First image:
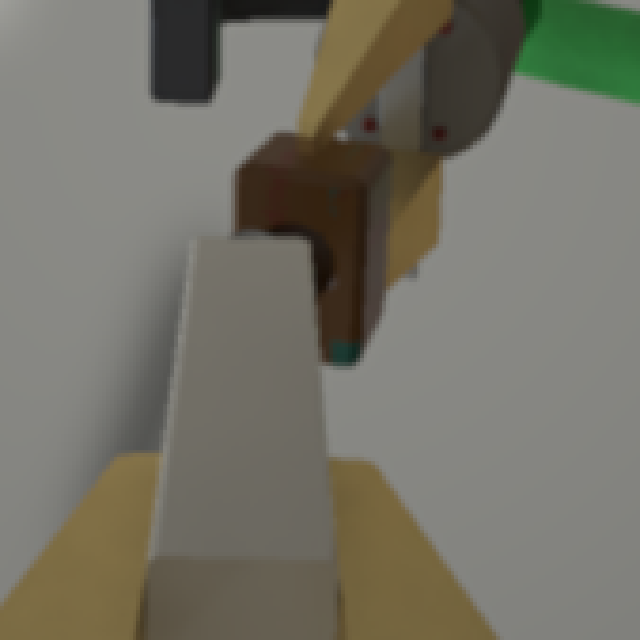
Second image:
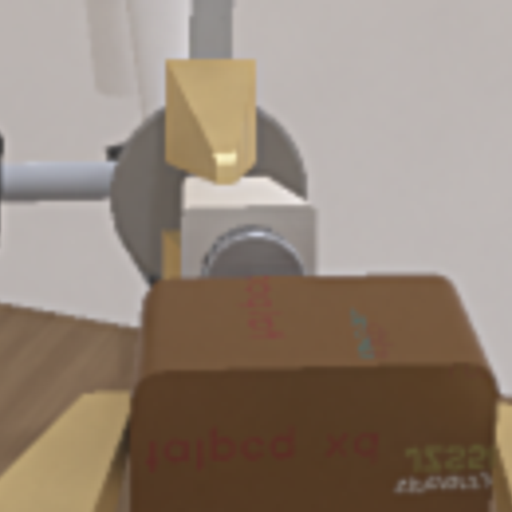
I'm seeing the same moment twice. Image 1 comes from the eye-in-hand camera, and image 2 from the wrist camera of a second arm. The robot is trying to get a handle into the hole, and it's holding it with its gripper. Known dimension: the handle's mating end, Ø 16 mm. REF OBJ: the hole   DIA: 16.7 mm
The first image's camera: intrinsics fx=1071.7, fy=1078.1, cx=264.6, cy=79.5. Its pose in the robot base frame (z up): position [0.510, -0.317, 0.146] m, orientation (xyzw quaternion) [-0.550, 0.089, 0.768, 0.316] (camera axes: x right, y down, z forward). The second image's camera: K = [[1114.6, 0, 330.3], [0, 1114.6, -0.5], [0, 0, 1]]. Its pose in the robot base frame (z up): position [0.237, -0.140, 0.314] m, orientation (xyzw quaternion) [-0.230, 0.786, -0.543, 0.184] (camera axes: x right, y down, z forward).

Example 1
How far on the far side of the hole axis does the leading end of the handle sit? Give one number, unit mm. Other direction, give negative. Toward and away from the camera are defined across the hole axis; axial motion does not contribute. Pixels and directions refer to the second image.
-5.5

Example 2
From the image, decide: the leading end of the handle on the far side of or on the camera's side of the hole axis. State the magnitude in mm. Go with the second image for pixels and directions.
Camera's side, 5.5 mm

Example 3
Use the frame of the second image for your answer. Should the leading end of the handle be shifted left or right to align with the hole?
Right

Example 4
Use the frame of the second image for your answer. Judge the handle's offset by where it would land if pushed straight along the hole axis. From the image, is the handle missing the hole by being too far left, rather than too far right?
Yes

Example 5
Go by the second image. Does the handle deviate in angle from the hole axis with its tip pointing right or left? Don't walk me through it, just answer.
Right

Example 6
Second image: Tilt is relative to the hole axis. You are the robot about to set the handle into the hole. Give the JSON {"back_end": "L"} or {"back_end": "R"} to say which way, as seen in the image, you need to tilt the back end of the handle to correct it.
{"back_end": "R"}

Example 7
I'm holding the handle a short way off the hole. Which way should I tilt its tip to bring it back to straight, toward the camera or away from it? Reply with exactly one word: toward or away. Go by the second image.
away
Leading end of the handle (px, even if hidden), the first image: (250, 266)
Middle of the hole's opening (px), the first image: (295, 262)
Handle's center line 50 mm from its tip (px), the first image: (246, 405)
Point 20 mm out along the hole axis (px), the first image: (263, 305)
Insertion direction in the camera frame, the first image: [0.32, -0.24, 0.92]
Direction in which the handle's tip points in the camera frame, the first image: [0.00, -0.23, 0.97]
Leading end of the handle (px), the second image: (255, 286)
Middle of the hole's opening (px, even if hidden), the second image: (286, 366)
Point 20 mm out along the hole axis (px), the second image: (277, 294)
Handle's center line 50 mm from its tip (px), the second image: (237, 244)
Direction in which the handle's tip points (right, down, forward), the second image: [0.14, -0.09, -0.99]
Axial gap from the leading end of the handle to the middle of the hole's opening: 13.1 mm
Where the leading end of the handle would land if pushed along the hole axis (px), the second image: (259, 332)
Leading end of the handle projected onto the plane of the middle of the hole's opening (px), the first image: (271, 241)
